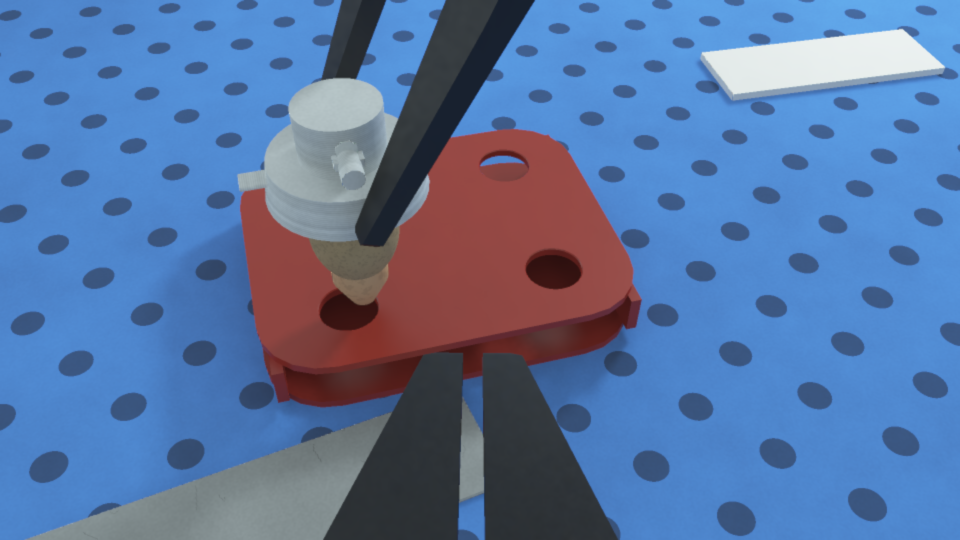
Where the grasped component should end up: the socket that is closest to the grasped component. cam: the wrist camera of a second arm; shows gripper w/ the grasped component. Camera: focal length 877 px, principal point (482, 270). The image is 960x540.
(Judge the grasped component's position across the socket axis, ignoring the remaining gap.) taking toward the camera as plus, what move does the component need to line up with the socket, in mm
+0.8 mm
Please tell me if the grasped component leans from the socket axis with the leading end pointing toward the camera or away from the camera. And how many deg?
0 degrees
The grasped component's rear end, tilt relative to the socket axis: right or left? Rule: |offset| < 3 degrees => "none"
none
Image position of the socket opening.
(348, 307)
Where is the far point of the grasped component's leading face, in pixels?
(362, 287)
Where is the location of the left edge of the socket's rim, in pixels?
(318, 311)
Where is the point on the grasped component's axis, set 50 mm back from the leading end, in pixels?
(341, 140)
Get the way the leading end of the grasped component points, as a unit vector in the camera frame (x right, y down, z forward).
[0.00, 0.71, 0.70]
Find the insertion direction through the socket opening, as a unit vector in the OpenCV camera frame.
[-0.02, 0.71, 0.70]
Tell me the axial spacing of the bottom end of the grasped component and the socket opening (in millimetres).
2.8 mm
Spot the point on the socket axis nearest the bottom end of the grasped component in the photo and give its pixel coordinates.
(347, 300)
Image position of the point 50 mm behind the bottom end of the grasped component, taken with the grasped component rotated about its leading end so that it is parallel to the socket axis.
(345, 140)
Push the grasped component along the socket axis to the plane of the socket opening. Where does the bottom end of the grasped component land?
(364, 303)
